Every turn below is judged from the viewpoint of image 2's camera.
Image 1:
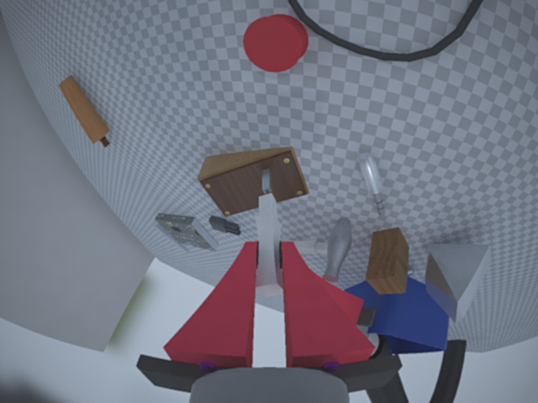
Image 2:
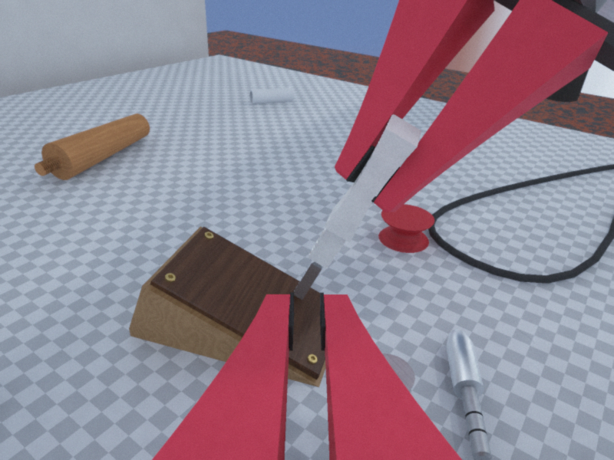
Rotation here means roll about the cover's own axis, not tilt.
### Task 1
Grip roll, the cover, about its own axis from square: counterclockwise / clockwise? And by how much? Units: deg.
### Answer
Counterclockwise, 21.4 degrees
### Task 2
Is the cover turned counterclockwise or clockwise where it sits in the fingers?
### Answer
Counterclockwise
